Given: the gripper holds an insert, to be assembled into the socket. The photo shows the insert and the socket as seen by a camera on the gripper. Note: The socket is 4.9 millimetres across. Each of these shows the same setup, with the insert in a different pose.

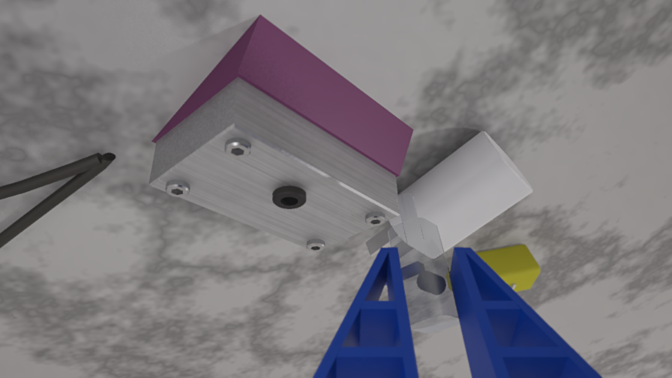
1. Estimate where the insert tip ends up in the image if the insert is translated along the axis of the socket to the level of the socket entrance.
(402, 182)
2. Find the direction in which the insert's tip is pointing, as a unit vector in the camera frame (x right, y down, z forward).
[-0.14, -0.84, 0.52]

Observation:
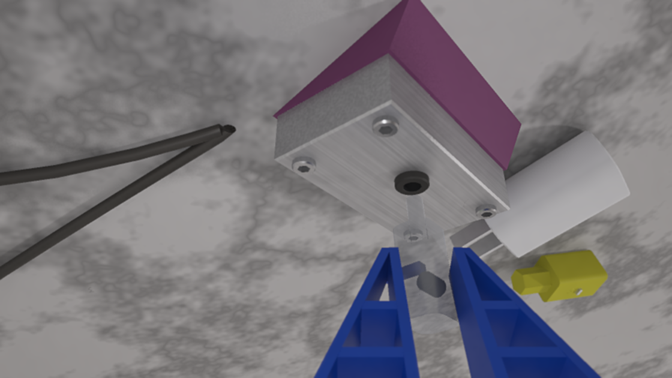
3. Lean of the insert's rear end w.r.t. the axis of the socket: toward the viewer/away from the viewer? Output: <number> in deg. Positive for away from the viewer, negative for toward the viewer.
-3
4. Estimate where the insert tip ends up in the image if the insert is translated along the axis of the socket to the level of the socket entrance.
(412, 185)
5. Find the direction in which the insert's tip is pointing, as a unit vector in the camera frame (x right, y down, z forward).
[-0.03, -0.82, 0.58]

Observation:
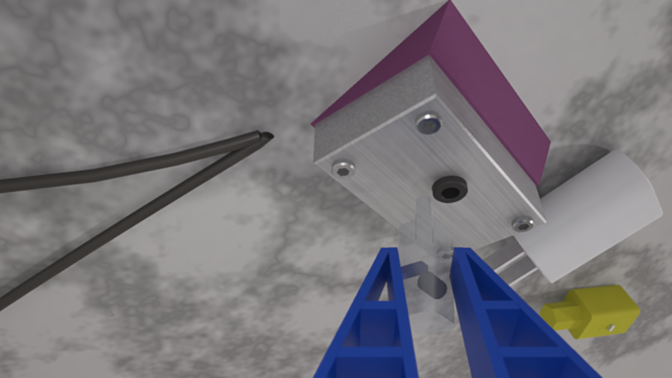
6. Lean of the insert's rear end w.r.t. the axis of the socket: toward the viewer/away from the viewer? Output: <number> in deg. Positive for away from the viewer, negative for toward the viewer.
+2
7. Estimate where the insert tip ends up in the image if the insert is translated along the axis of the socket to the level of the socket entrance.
(422, 193)
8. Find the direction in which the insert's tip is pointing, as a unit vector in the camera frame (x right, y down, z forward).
[0.08, -0.80, 0.60]

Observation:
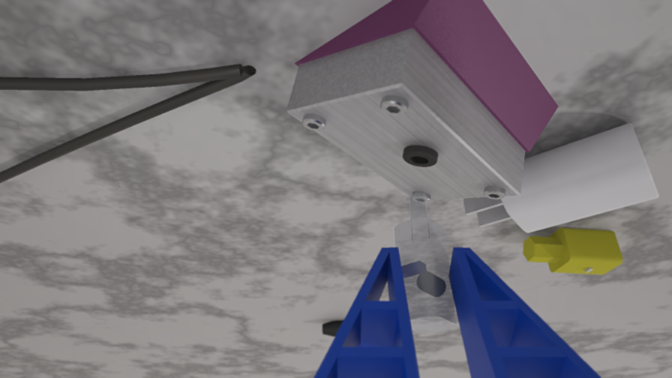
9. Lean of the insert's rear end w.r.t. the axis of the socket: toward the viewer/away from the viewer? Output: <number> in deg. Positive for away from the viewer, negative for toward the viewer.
-11
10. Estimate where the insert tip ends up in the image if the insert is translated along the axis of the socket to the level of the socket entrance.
(423, 161)
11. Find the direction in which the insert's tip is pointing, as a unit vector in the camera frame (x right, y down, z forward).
[0.00, -0.85, 0.52]

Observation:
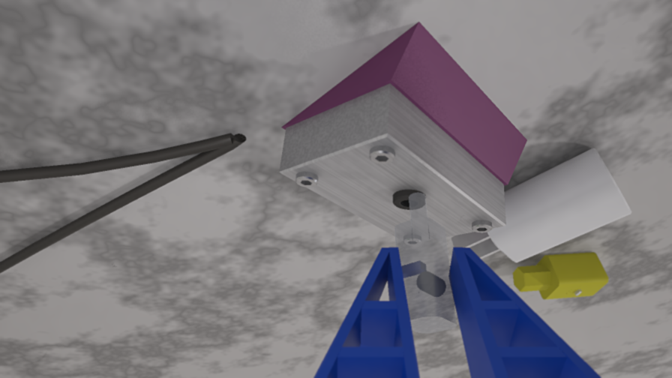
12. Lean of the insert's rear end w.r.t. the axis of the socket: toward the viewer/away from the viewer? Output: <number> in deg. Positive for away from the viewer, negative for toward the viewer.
-5
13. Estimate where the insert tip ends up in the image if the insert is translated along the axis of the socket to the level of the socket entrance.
(417, 186)
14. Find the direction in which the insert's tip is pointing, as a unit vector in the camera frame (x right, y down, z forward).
[0.00, -0.85, 0.52]

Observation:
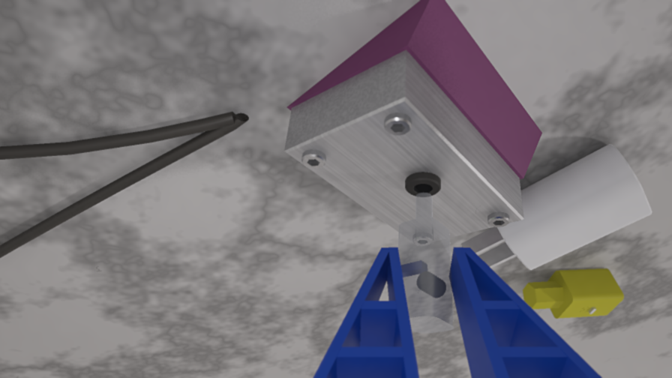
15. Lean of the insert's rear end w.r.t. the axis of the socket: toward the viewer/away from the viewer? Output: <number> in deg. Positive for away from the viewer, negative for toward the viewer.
0
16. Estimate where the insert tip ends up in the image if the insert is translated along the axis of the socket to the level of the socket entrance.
(423, 188)
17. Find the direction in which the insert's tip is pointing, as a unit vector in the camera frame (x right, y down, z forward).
[0.07, -0.85, 0.52]

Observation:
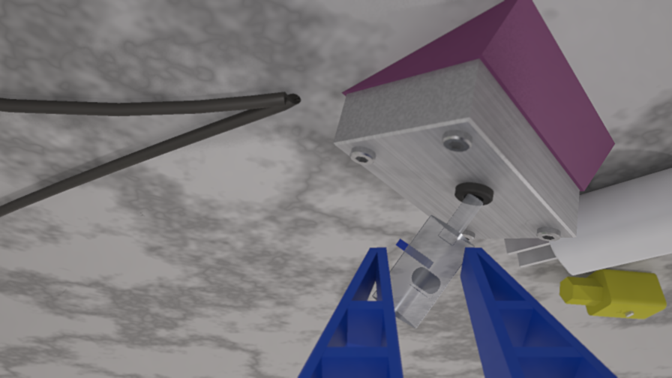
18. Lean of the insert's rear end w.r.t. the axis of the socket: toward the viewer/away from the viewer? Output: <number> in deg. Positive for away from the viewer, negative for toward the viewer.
+13
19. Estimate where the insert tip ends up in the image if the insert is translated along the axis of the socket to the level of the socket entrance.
(476, 194)
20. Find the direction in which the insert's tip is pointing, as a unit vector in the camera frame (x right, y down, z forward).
[0.59, -0.81, 0.04]

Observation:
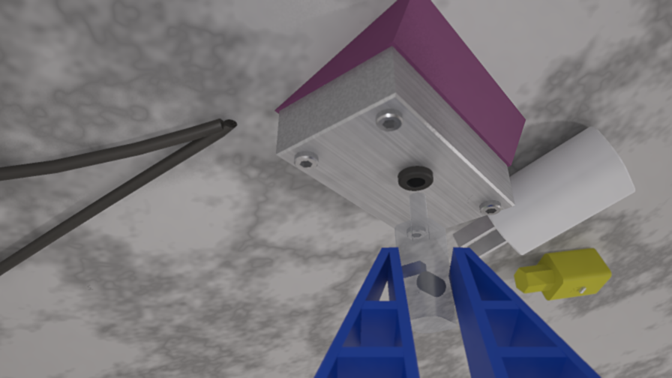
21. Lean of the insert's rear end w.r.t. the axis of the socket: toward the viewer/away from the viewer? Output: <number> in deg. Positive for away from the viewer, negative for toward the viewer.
0
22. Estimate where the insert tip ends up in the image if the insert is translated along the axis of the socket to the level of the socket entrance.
(415, 182)
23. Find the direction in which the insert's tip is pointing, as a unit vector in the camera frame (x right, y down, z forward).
[0.00, -0.85, 0.52]
